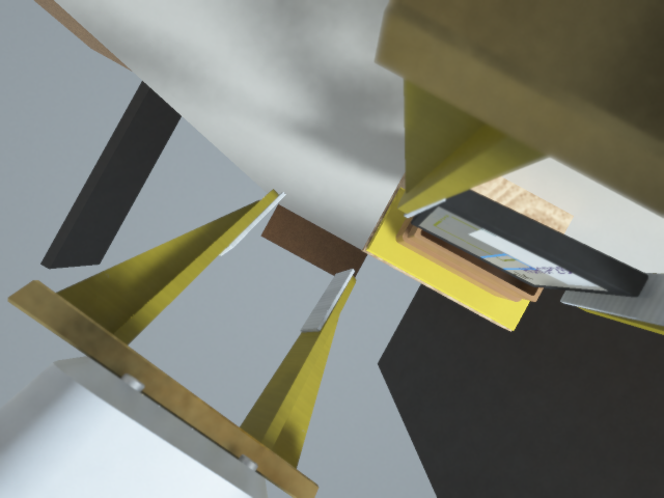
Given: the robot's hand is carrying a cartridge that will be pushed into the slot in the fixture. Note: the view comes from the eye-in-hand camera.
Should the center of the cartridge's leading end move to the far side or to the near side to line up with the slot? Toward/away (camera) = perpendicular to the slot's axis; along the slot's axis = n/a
far side

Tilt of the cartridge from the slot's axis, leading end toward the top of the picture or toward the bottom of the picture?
down

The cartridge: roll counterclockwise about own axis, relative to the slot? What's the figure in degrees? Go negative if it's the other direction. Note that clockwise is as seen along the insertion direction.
0

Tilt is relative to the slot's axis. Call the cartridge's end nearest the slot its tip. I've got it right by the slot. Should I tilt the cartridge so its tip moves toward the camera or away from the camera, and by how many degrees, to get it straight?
Tip toward the camera, 7°

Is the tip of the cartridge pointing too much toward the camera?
No
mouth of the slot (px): x=480, y=258
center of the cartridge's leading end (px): x=474, y=247
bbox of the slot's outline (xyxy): [419, 219, 541, 296]
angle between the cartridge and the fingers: 8 degrees
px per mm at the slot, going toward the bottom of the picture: 2.5
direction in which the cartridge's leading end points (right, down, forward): [0.12, 0.07, 0.99]
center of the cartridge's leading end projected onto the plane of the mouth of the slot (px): x=468, y=247
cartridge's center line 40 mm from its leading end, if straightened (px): x=547, y=245
